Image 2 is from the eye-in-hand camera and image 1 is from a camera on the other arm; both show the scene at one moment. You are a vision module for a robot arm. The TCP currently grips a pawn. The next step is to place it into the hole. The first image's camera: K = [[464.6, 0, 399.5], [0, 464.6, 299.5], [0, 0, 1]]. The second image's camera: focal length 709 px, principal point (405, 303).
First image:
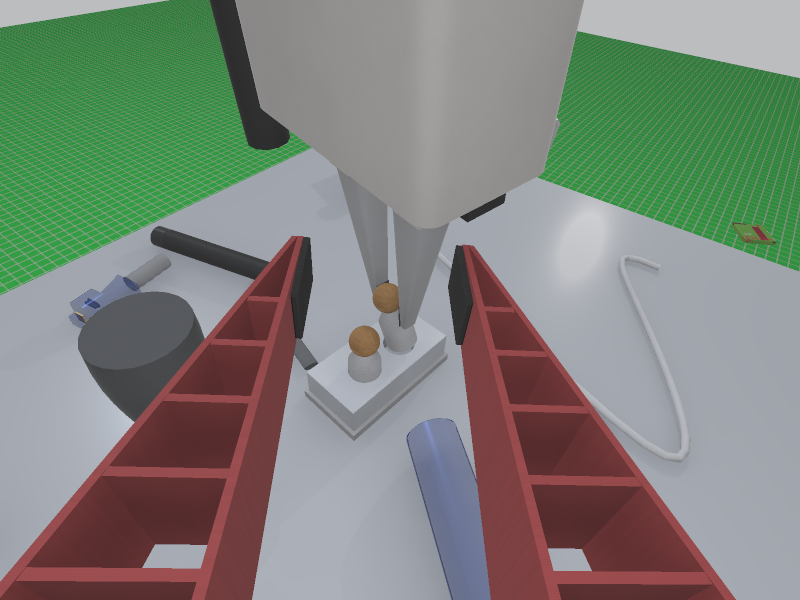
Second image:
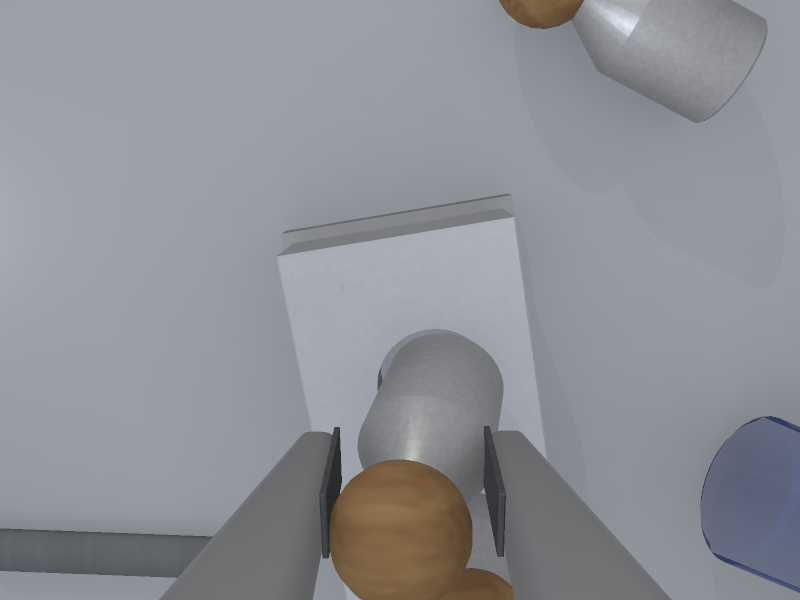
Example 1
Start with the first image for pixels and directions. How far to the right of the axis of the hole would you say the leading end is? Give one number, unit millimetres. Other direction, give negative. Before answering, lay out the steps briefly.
Leading end at (402, 340), hole at (398, 342)
Gap along the axis ≈ 2.5 mm
Pushed straight in, it lands at (401, 343)
Its miss has a component of 2.9 px to the right
Scale that way ≈ 1.66 px/mm
Offset = 2.9 / 1.66 = 1.7 mm
Final answer: +1.7
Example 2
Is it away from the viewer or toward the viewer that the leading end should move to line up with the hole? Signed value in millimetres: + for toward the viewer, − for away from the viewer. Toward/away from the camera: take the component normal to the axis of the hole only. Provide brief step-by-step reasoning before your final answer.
The first image: leading end at (402, 340), hole at (398, 342)
The second image: leading end at (445, 384), hole at (435, 385)
Let g be the gap along the axis, d the offset away from the first image's camera, and s the offset to the right in the first image
s ≈ 1.7 mm
In the first image it looks 1.3 mm out along the axis: 0.66 g + 0.75 d = 1.3
In the second image it looks 0.0 mm out along the axis: 0.32 g - 0.68 d - 0.66 s = 0.0
Solving: g = 2.5 mm, d = -0.5 mm
Final answer: -0.5
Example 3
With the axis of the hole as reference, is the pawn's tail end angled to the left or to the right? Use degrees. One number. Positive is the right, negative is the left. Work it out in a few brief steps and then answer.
Leading end at (402, 340)
30 mm back along its center line: (389, 304)
If it were straight, that would be at (404, 304)
The difference has a component of 14.7 px to the left
At about 1.81 px/mm, that's 14.7 / 1.81 = 8.1 mm
Its tail end leans asin(8.1 / 30) = 16° that way, so its leading end points to the right
Final answer: -16
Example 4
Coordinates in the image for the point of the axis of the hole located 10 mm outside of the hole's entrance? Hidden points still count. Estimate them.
(399, 331)
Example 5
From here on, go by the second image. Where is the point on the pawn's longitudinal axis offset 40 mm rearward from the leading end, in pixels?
(391, 564)
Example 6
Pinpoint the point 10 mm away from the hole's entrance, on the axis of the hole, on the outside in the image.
(437, 406)
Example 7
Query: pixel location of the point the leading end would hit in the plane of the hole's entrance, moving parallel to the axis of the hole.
(444, 379)
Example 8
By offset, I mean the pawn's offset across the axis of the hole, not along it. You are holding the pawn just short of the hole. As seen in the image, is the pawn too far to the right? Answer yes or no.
Yes
